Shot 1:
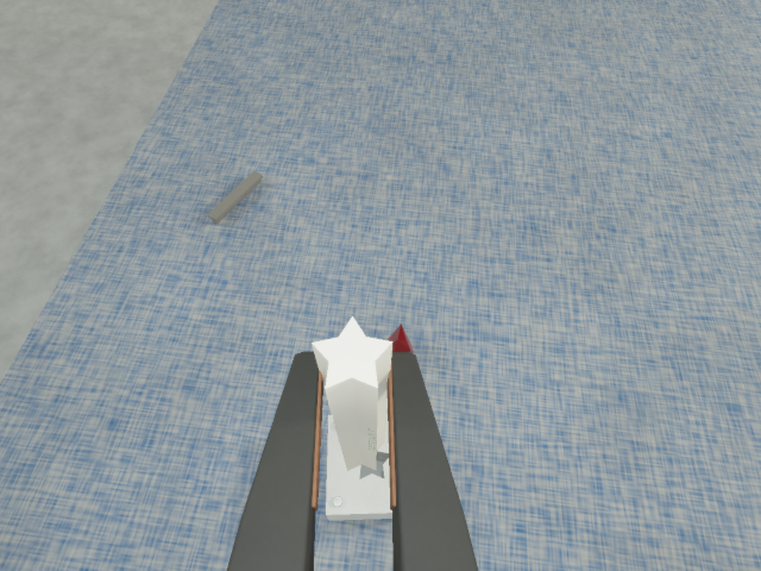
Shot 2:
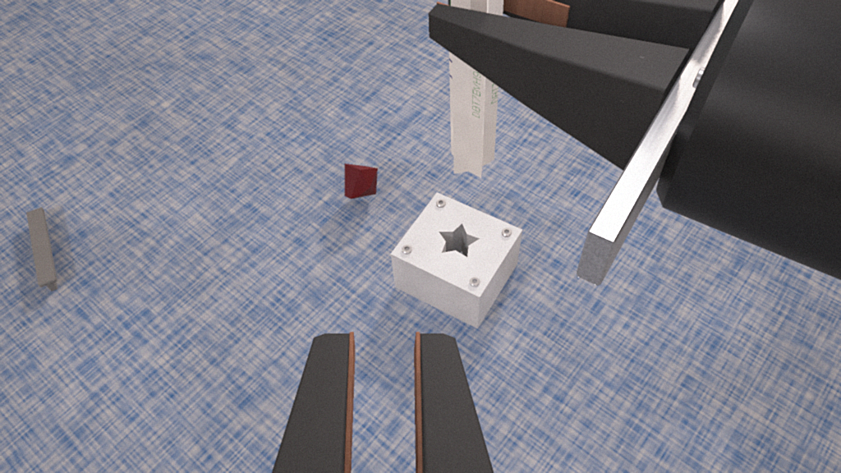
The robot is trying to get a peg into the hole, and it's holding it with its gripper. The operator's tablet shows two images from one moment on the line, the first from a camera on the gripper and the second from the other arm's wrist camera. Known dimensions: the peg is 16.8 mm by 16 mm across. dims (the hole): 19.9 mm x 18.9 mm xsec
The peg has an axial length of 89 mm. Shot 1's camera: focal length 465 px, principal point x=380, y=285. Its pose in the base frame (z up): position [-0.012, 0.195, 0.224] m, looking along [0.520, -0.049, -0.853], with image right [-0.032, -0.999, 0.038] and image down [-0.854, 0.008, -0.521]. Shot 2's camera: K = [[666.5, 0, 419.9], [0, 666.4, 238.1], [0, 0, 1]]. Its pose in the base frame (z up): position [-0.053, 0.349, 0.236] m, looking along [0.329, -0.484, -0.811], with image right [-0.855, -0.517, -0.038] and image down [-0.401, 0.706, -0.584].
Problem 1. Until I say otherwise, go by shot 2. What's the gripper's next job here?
Move the peg 0.5 cm left and 0.8 cm away from the camera. Then push it straight in.

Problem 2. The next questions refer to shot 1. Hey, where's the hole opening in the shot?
x=371, y=461

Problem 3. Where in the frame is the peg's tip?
x=361, y=450

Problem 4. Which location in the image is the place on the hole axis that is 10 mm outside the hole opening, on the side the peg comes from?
x=372, y=457

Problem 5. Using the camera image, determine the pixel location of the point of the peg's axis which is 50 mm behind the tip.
x=357, y=410

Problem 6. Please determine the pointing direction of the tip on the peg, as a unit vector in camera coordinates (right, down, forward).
[-0.01, 0.52, 0.85]

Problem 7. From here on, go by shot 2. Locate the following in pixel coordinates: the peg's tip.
x=471, y=161

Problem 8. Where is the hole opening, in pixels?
x=457, y=240

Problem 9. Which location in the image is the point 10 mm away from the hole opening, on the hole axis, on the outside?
x=458, y=227

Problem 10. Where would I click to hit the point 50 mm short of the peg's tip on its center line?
x=472, y=59

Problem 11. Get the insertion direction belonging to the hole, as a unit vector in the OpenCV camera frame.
[0.04, 0.58, 0.81]

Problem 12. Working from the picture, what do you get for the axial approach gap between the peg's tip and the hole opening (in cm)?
6.4 cm

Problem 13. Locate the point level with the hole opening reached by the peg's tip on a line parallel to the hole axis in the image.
x=467, y=255

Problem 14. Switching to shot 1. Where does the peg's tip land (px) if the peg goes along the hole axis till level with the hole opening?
x=361, y=479
